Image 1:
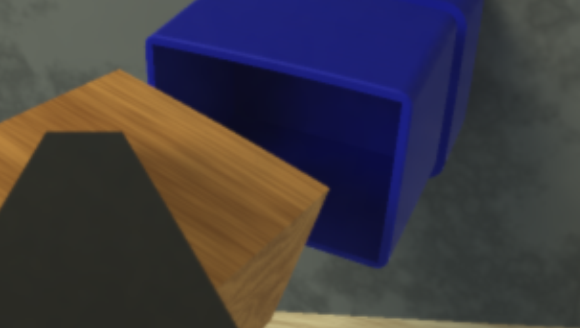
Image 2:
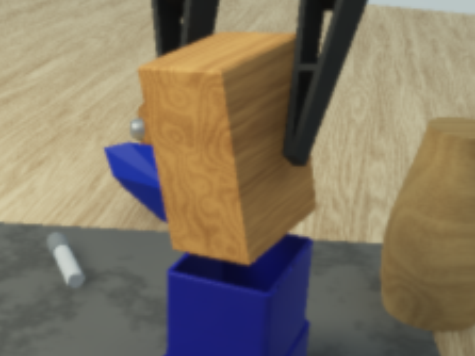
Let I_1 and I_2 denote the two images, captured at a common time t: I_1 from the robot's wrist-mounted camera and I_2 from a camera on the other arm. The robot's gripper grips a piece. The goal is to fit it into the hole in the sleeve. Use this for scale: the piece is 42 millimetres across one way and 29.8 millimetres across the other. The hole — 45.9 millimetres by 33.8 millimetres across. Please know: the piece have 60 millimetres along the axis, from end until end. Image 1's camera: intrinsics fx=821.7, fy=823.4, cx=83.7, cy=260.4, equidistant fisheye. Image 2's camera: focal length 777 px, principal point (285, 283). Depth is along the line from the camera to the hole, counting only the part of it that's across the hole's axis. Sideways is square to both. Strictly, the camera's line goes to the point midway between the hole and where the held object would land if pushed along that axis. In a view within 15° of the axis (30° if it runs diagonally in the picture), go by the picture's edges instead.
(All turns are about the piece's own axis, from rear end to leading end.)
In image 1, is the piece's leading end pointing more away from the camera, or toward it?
Away
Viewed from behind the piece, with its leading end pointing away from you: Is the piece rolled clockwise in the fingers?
Yes
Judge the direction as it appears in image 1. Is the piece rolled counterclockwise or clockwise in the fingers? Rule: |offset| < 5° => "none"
Clockwise
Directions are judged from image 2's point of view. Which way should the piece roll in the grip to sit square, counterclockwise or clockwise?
Counterclockwise
